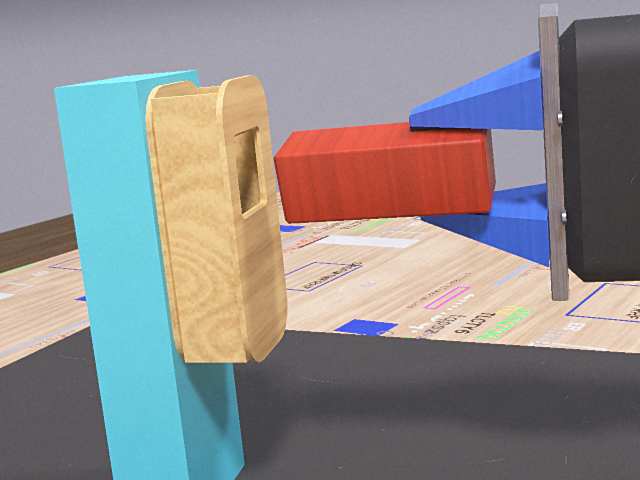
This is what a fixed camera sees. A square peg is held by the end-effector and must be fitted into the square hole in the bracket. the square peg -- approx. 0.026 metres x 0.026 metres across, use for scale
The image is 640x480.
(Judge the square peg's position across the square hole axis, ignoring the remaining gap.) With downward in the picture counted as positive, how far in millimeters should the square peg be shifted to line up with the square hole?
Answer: -2.8 mm
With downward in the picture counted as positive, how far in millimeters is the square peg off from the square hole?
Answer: +2.8 mm
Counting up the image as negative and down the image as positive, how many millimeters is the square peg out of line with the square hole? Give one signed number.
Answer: +2.8 mm
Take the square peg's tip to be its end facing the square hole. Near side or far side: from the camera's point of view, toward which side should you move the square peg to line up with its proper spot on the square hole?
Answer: Near side
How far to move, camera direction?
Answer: 4.7 mm toward the camera.
